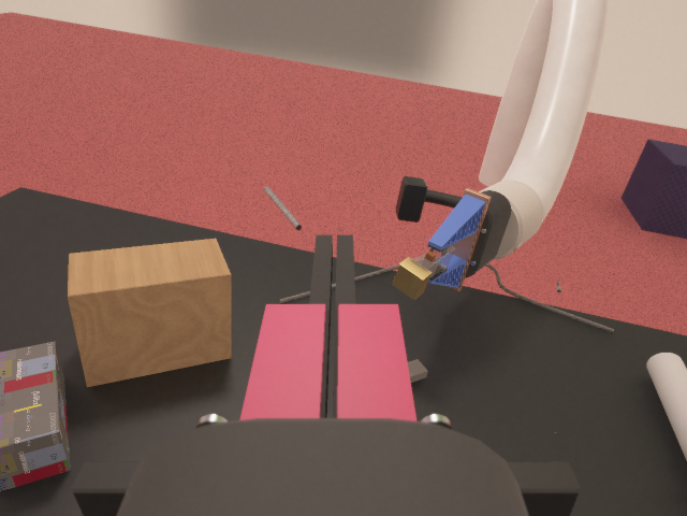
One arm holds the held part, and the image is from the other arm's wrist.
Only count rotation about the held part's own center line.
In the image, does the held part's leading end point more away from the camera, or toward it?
toward
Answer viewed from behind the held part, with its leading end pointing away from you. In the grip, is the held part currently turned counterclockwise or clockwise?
counterclockwise
